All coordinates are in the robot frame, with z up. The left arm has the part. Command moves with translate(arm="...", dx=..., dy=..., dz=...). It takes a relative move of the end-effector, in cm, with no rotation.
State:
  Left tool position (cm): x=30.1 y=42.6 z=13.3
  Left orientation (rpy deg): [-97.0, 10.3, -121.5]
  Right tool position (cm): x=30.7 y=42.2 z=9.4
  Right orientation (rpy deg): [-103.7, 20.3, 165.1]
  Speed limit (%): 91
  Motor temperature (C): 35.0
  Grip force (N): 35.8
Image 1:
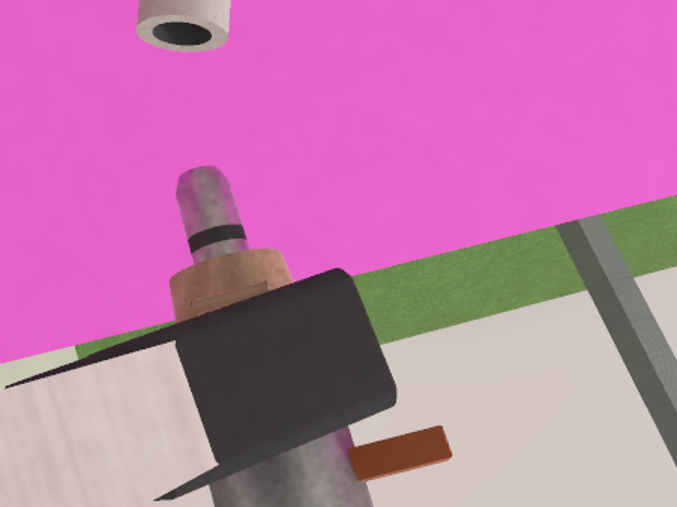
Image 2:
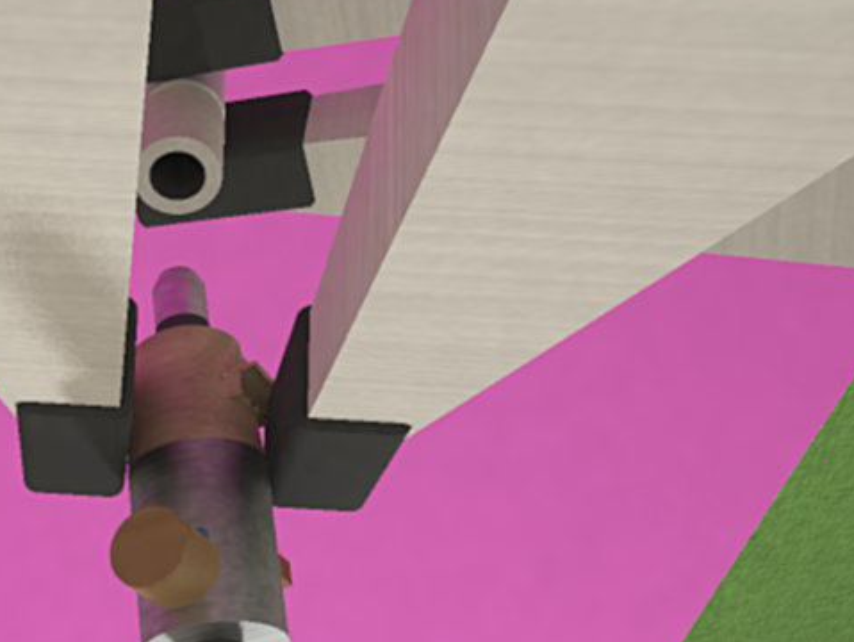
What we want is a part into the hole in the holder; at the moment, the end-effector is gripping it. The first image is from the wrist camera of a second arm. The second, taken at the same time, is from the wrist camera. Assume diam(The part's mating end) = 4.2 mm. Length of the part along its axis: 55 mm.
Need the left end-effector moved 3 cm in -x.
translate(arm="left", dx=-3.0, dy=0.0, dz=0.0)
